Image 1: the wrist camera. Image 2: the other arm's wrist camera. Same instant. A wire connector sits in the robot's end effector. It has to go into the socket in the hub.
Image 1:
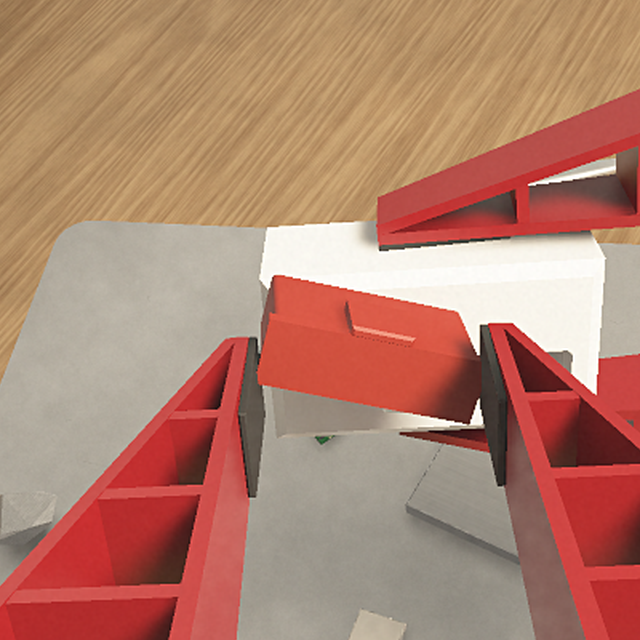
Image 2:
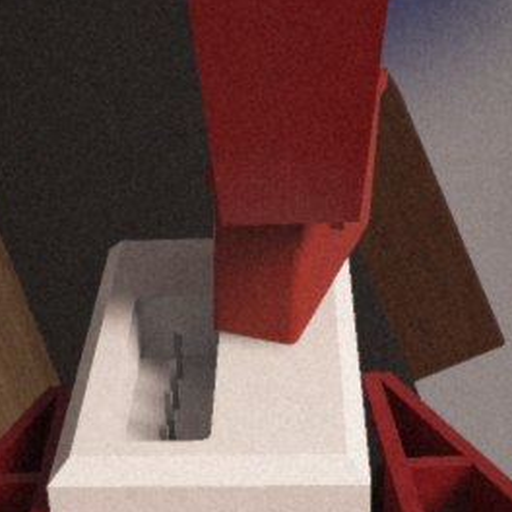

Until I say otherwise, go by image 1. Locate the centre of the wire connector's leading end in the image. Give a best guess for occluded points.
(360, 319)
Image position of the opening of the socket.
(475, 382)
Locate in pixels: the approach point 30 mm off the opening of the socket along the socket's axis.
(503, 505)
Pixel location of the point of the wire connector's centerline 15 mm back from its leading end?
(370, 366)
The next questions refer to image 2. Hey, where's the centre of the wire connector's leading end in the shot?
(295, 273)
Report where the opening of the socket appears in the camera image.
(169, 362)
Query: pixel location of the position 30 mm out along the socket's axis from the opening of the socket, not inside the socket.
(147, 39)
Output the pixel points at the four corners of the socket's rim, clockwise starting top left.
(135, 297), (222, 295), (210, 440), (105, 441)
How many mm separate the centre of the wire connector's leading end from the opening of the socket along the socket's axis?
1.2 mm
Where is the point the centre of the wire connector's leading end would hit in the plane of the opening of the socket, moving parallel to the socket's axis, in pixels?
(295, 283)
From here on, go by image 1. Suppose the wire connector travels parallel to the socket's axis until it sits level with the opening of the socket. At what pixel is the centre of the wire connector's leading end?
(360, 315)
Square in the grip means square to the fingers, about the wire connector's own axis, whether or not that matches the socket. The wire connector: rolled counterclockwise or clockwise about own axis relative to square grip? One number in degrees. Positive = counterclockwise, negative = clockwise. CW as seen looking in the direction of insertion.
-18
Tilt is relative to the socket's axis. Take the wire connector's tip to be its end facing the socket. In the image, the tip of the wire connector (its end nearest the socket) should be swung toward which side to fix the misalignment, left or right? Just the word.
right
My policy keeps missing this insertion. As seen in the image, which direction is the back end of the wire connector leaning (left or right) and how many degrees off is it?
Right, 5 degrees
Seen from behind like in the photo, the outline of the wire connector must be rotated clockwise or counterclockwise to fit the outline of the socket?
counterclockwise
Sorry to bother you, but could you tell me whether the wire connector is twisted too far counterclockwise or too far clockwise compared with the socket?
Clockwise
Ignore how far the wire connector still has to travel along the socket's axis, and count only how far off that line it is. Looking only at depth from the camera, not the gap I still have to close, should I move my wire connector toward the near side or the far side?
Toward the far side.
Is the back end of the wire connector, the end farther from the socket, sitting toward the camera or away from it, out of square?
Toward the camera
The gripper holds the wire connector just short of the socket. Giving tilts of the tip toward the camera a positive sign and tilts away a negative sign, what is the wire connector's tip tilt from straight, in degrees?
-3°
